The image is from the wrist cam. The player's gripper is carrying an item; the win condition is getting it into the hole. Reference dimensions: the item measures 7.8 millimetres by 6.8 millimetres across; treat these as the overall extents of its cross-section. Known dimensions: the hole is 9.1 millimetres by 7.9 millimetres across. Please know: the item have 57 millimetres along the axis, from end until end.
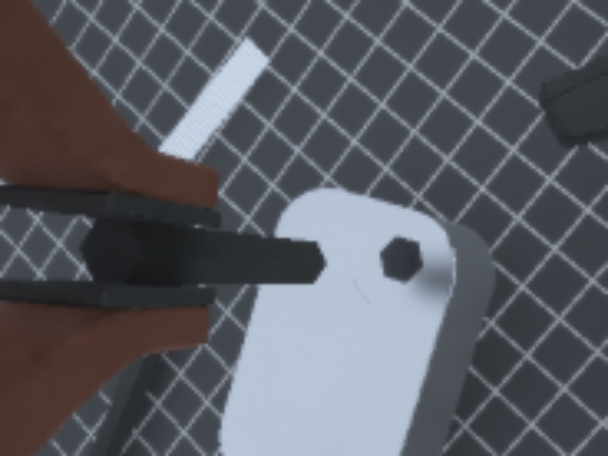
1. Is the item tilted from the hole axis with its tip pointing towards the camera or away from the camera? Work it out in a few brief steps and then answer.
Tip at (304, 262)
50 mm back along its center line: (146, 252)
If it were straight, that would be at (108, 237)
The difference has a component of 37.6 px towards the camera
At about 7.12 px/mm, that's 37.6 / 7.12 = 5.3 mm
Its rear end leans asin(5.3 / 50) = 6° that way, so its tip points away from the camera
Answer: away

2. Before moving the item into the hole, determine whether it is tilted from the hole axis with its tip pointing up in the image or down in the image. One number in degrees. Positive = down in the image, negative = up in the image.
-1

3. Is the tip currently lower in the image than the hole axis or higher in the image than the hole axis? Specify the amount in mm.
2.8 mm lower

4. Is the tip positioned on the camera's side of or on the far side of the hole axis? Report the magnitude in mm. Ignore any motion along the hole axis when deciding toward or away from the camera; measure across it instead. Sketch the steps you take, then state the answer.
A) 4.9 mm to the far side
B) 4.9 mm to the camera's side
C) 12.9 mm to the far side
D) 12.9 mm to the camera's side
Tip at (304, 262), hole at (401, 259)
Gap along the axis ≈ 29.4 mm
Pushed straight in, it lands at (374, 270)
Its miss has a component of 24.4 px away from the camera
Scale that way ≈ 5.01 px/mm
Offset = 24.4 / 5.01 = 4.9 mm
Answer: A
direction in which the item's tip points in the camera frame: [0.35, -0.03, 0.93]
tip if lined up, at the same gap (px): (333, 248)
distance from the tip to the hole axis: 5.6 mm
